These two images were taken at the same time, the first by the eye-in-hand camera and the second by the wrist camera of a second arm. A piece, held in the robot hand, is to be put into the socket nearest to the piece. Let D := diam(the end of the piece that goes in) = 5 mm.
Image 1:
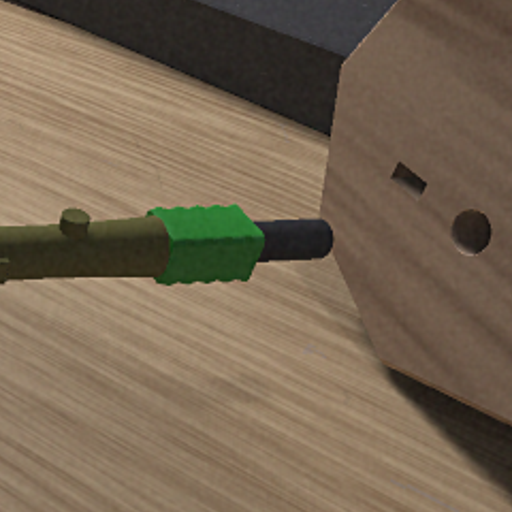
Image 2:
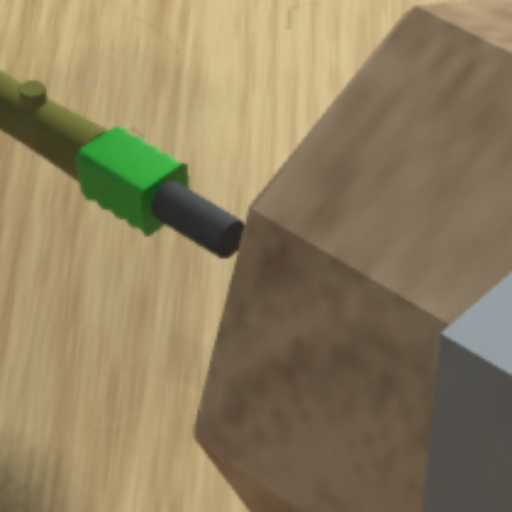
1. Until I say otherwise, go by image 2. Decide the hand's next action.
It's lined up and straight, so slide it straight in.
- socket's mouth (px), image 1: (470, 232)
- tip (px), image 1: (319, 238)
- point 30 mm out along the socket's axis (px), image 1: (250, 243)
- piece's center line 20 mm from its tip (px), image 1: (166, 246)
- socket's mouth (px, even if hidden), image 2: (372, 325)
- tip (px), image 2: (231, 240)
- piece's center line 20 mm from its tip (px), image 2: (109, 165)
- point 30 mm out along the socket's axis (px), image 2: (176, 207)
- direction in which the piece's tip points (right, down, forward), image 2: [0.77, 0.53, -0.36]
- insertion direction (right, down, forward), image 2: [0.77, 0.53, -0.36]
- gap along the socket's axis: 21.0 mm
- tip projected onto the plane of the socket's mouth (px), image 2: (372, 324)
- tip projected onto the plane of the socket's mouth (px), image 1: (472, 231)
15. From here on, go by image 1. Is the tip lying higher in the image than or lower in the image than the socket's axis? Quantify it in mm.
0.1 mm higher
